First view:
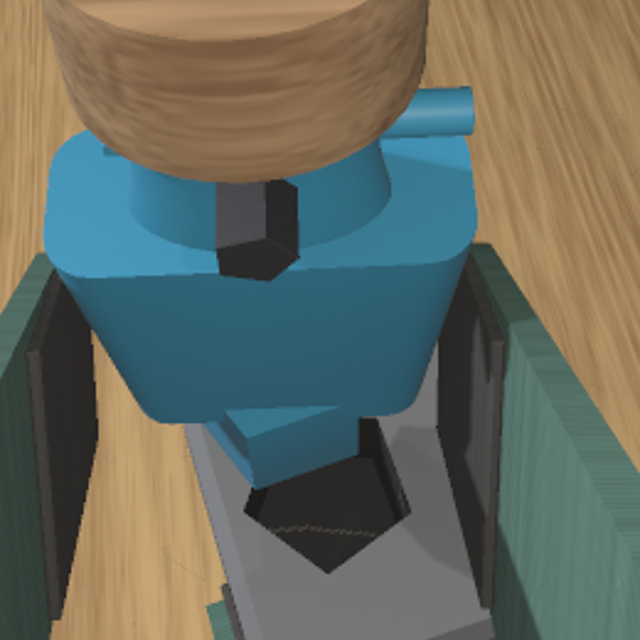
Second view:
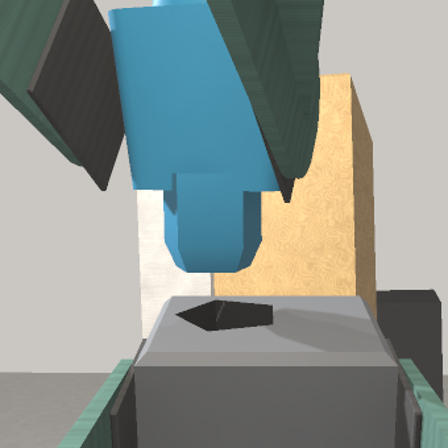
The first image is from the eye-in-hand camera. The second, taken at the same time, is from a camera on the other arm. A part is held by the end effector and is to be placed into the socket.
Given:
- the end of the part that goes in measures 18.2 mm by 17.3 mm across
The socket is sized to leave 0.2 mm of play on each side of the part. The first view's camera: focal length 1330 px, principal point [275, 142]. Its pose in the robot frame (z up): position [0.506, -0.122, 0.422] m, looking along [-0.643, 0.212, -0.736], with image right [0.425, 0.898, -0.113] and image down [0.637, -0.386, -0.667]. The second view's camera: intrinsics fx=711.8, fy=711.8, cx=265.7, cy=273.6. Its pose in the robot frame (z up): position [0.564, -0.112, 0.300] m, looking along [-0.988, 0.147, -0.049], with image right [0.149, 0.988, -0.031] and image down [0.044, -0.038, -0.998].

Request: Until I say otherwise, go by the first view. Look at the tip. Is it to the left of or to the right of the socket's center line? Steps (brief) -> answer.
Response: Tip at [284, 424], socket at [327, 485]
Gap along the axis ≈ 7.2 mm
Pushed straight in, it lands at [285, 446]
Its miss has a component of 41.4 px to the left
Scale that way ≈ 8.89 px/mm
Offset = 41.4 / 8.89 = 4.7 mm
Final answer: left
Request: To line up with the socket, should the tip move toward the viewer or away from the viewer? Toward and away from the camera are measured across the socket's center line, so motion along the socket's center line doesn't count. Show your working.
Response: The first view: tip at [284, 424], socket at [327, 485]
The second view: tip at [212, 267], socket at [228, 314]
Let g be the gap along the axis, d the offset away from the first view's camera, and s the offset to the right in the first view
s ≈ -4.7 mm
In the first view it looks 6.2 mm out along the axis: 0.29 g + 0.95 d + 0.05 s = 6.2
In the second view it looks 8.7 mm out along the axis: 0.95 g + 0.28 d - 0.11 s = 8.7
Solving: g = 7.3 mm, d = 4.6 mm
Final answer: toward
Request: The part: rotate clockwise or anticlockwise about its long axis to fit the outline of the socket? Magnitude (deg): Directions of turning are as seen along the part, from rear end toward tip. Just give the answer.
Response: 16° anticlockwise
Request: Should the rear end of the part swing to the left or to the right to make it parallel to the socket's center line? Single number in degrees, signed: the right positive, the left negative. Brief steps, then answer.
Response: Tip at [284, 424]
50 mm back along its center line: [255, 156]
If it were straight, that would be at [271, 201]
The difference has a component of 17.0 px to the left
At about 12.87 px/mm, that's 17.0 / 12.87 = 1.3 mm
Its rear end leans asin(1.3 / 50) = 1° that way, so its tip points to the right
Final answer: +1
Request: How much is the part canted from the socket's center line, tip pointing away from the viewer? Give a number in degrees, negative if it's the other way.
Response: -5
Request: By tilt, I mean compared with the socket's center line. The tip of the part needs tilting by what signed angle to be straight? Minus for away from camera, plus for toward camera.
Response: -5°
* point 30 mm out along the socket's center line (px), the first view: [330, 386]
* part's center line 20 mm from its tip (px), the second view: [211, 157]
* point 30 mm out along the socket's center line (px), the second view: [226, 144]
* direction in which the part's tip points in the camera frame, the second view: [0.00, 0.99, 0.16]
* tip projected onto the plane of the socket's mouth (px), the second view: [213, 305]
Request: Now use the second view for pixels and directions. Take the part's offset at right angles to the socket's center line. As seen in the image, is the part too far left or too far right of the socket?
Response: Too far left
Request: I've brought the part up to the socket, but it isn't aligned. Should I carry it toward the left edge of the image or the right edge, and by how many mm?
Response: The right edge, 2.7 mm
